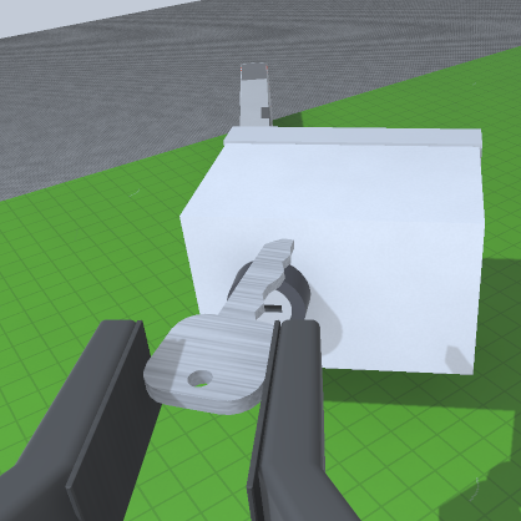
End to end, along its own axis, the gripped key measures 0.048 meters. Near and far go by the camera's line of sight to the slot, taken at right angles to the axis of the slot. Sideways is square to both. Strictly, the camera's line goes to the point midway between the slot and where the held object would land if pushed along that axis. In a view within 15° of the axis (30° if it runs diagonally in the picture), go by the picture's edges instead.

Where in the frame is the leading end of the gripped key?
(288, 243)
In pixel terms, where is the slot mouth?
(266, 308)
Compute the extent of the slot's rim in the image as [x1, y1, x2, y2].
[249, 304, 282, 312]
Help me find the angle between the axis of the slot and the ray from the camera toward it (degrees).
39°
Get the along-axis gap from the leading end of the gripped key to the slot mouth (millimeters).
25.5 mm
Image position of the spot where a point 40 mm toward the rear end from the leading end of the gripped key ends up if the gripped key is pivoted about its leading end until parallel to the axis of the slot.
(242, 370)
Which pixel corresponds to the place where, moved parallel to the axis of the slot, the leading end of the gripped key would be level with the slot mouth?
(308, 187)
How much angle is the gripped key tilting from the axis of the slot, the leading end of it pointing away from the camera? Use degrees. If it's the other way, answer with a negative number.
-3
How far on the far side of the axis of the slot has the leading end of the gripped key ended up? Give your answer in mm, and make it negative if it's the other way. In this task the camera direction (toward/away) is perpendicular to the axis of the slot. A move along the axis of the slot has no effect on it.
-39.5
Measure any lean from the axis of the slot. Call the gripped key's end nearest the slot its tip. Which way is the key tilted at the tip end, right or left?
Right
